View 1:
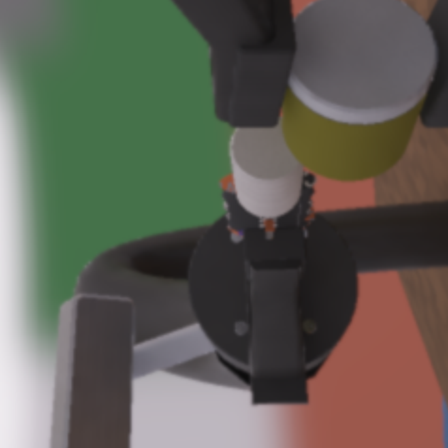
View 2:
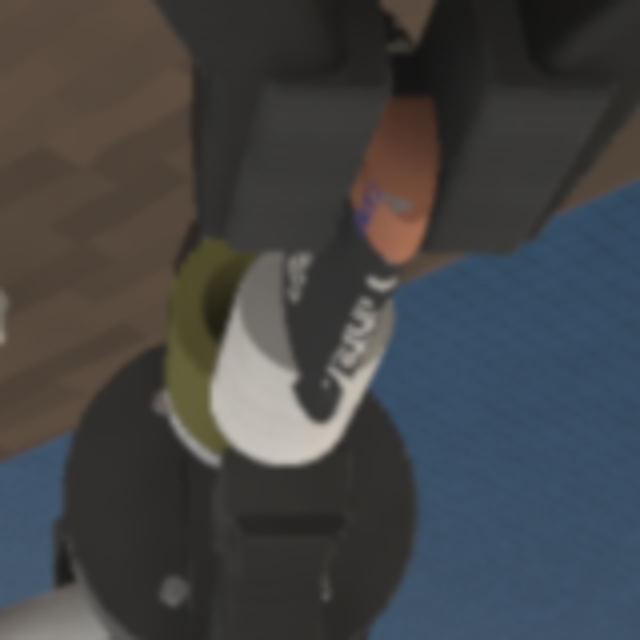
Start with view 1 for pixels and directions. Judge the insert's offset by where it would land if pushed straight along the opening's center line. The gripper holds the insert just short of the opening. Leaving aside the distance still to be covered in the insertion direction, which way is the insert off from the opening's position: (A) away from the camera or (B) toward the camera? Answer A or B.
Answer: B
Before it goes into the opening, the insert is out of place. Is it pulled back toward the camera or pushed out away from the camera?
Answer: Pulled back
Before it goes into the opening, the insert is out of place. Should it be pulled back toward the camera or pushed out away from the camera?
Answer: Pushed out
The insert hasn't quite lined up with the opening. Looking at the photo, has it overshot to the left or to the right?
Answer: It has overshot to the left.
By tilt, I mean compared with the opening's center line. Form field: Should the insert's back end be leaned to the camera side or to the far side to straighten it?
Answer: The back end should be leaned 4.4° to the camera side.
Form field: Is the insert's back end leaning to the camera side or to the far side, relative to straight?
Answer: The back end leans 4.4° to the far side.
